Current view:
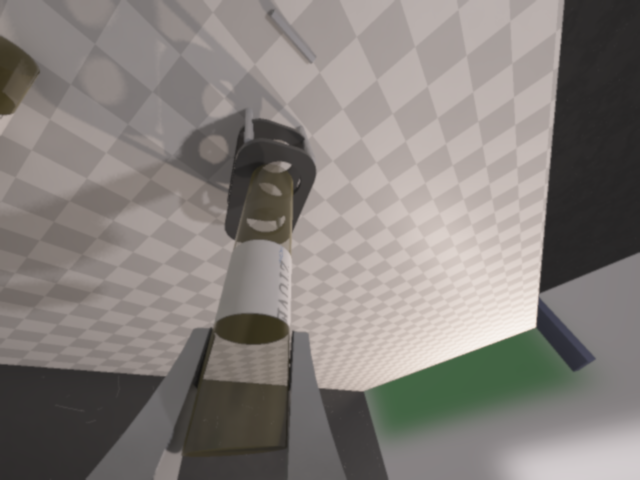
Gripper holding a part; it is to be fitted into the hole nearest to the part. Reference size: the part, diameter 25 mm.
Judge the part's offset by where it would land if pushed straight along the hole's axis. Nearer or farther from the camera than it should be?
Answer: nearer

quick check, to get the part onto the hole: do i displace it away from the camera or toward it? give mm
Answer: away from the camera, 5 mm

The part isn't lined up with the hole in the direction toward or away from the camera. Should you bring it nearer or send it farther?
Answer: Farther

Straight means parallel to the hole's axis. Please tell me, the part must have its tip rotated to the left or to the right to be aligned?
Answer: To the left.

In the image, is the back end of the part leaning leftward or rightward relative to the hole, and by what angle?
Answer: Leftward, 8°

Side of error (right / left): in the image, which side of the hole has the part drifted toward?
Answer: Left
